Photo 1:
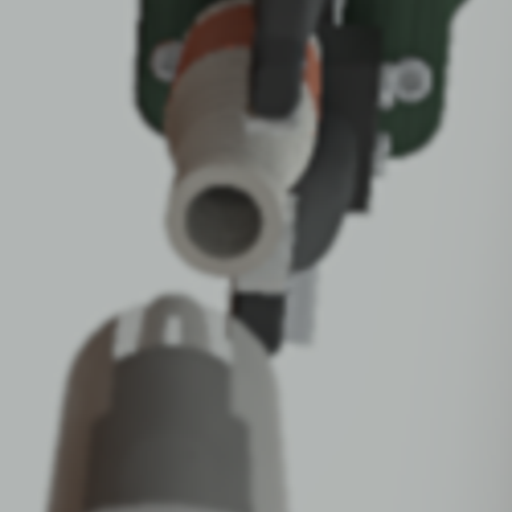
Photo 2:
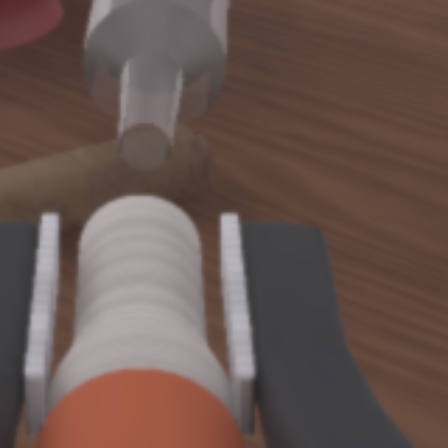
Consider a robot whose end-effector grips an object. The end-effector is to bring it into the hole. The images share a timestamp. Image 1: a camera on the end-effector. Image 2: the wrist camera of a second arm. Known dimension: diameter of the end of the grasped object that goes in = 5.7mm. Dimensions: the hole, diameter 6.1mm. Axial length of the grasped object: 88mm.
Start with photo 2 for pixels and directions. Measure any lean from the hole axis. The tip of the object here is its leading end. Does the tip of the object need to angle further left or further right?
Further right
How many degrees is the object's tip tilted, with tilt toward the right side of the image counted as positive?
-3°
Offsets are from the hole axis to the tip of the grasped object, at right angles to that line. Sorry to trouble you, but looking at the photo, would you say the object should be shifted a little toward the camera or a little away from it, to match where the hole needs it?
toward
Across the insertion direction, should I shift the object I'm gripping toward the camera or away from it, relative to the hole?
I should shift it toward the camera.
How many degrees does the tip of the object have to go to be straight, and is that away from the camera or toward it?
3°, toward the camera
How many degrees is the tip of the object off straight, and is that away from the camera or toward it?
3°, away from the camera
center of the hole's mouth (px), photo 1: [223, 221]
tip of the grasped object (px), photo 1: [174, 324]
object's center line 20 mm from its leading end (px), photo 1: [170, 419]
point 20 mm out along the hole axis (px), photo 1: [208, 309]
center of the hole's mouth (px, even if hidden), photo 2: [140, 251]
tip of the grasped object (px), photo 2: [144, 146]
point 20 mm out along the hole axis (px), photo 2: [140, 145]
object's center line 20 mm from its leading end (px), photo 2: [155, 54]
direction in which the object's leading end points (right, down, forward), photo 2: [-0.05, 0.35, -0.94]
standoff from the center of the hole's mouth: 25 mm
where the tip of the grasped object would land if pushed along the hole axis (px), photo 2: [145, 276]
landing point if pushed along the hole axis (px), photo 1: [196, 214]
